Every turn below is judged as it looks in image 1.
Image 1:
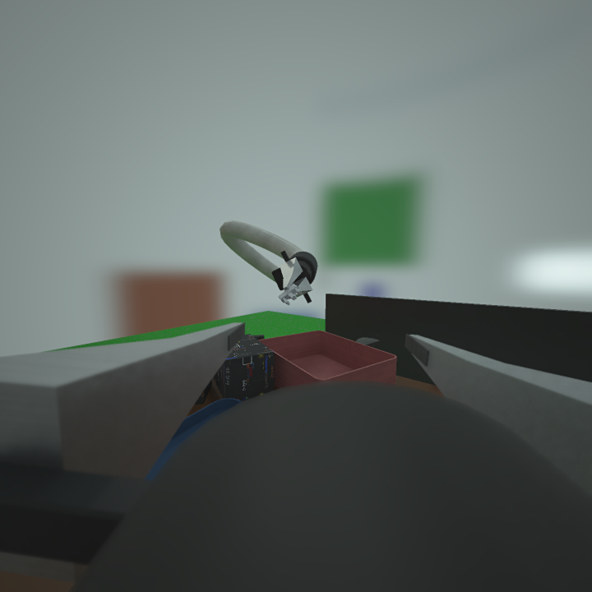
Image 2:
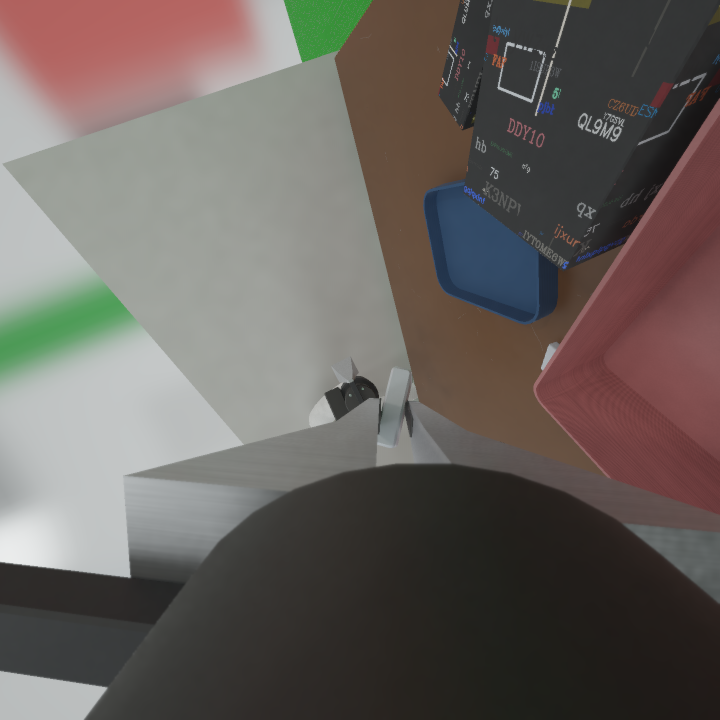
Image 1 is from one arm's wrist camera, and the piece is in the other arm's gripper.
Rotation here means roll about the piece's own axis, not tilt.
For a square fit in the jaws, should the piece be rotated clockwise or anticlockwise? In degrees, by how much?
Clockwise, 11°
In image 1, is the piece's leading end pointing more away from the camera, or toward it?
Toward
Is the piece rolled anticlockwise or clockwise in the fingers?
Anticlockwise
